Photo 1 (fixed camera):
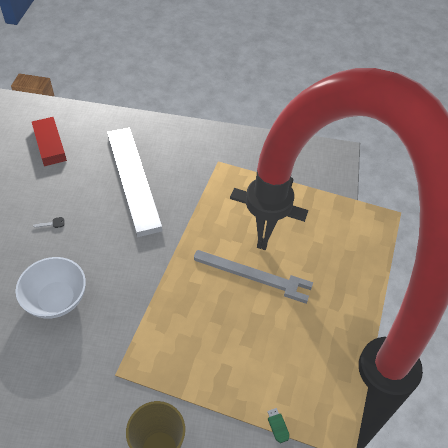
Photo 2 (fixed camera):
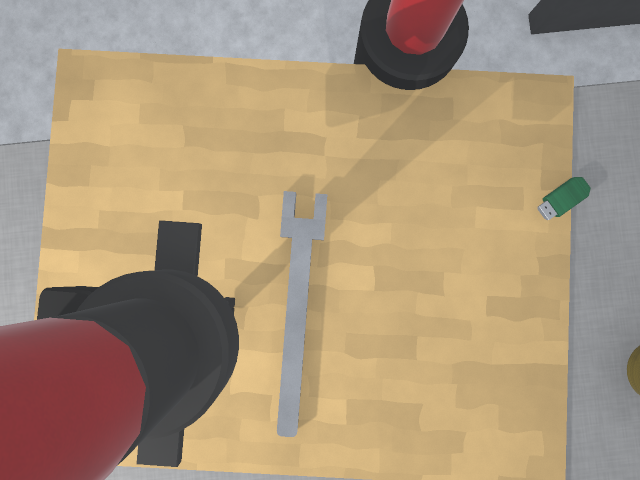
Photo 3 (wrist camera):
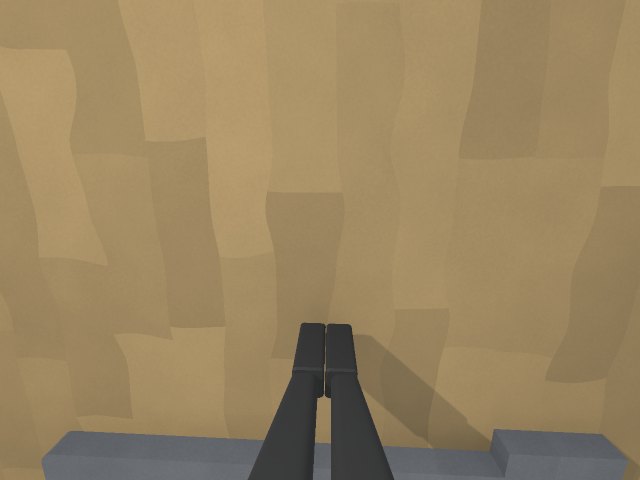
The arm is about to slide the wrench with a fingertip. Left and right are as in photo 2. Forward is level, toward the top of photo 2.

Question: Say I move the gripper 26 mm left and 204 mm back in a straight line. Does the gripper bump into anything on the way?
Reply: Yes.
